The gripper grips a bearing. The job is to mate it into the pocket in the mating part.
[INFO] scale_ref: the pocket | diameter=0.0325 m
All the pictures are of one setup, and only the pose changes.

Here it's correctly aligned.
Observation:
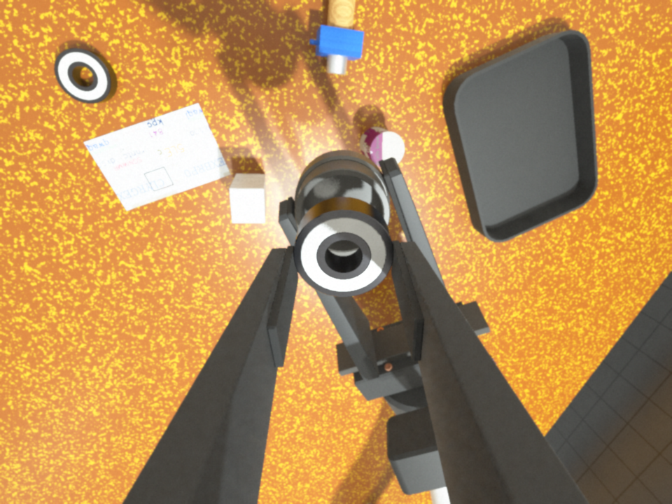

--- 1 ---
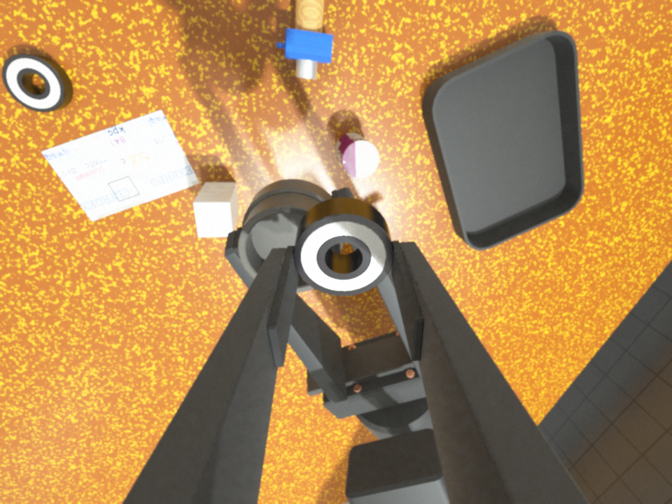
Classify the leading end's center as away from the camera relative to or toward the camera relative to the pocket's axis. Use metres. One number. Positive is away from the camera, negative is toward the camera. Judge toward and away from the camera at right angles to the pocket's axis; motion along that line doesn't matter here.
-0.0117
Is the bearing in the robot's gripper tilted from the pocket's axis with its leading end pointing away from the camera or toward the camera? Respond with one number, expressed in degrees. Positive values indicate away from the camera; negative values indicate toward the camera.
-3
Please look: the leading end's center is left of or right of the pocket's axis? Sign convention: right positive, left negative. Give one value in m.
0.0186
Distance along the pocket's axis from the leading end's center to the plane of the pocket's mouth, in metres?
0.0063 m
